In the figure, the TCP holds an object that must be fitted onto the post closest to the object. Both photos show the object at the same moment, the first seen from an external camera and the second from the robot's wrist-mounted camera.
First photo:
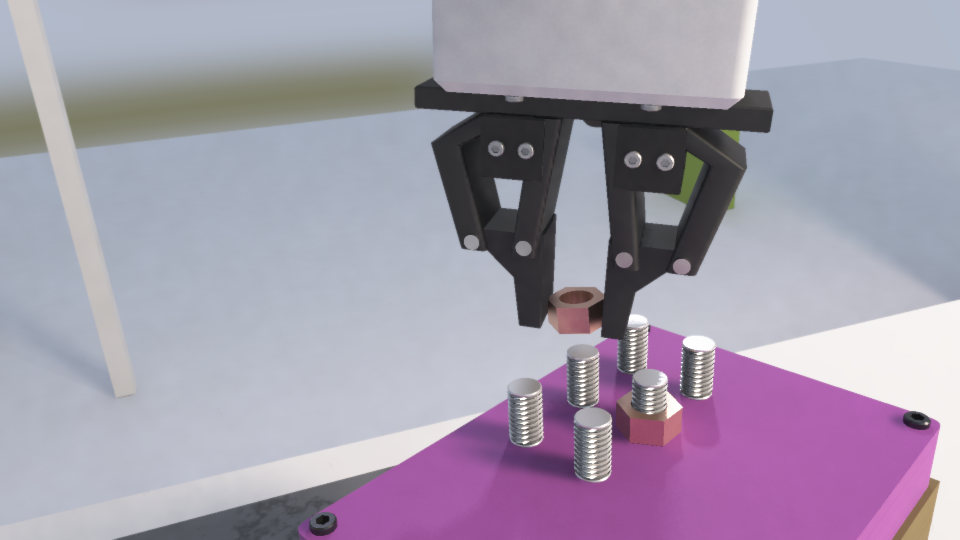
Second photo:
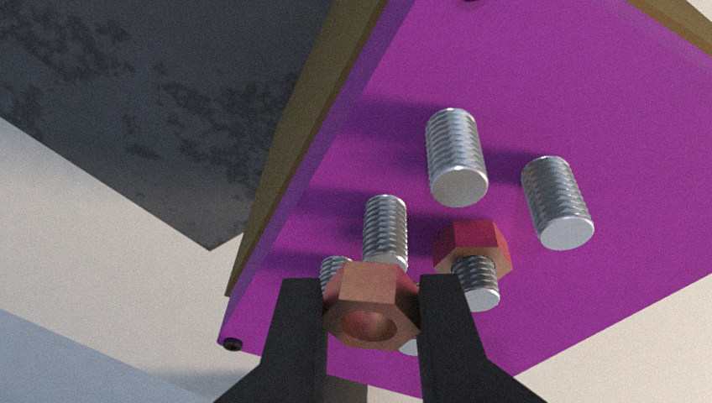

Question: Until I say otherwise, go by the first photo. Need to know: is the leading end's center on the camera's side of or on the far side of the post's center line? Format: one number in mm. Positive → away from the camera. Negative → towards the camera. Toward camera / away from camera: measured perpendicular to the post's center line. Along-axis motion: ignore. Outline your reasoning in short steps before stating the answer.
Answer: The first photo: leading end at (578, 322), post at (582, 351)
The second photo: leading end at (373, 287), post at (384, 268)
Let g be the gap along the axis, d the offset away from the first photo's camera, and s the offset to the right in the first photo
s ≈ -1.2 mm
In the first photo it looks 8.5 mm out along the axis: 0.88 g + 0.48 d = 8.5
In the second photo it looks 3.6 mm out along the axis: 0.81 g - 0.58 d - 0.1 s = 3.6
Solving: g = 7.3 mm, d = 4.3 mm
Answer: 4.3
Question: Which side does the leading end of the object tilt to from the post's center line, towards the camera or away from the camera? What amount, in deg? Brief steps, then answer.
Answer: Leading end at (578, 322)
10 mm back along its center line: (575, 292)
If it were straight, that would be at (578, 292)
The difference has a component of 0.5 px away from the camera
At about 1.38 px/mm, that's 0.5 / 1.38 = 0.4 mm
Its back end leans asin(0.4 / 10) = 2° that way, so its leading end points towards the camera
Answer: 2 degrees towards
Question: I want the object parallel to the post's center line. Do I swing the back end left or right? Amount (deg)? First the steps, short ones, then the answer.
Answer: Leading end at (578, 322)
10 mm back along its center line: (575, 292)
If it were straight, that would be at (578, 292)
The difference has a component of 2.4 px left
At about 3.37 px/mm, that's 2.4 / 3.37 = 0.7 mm
Its back end leans asin(0.7 / 10) = 4° that way, so its leading end points right
Answer: 4 degrees right
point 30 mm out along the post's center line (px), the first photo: (582, 258)
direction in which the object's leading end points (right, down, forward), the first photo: [0.12, 0.93, 0.34]
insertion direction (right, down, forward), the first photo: [0.05, 0.92, 0.38]
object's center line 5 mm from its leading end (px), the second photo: (370, 309)
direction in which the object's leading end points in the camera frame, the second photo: [0.14, -0.69, 0.71]
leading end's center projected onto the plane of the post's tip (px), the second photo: (374, 256)
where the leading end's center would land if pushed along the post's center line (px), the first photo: (578, 344)
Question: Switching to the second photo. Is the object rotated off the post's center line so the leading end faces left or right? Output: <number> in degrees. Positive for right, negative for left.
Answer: 4
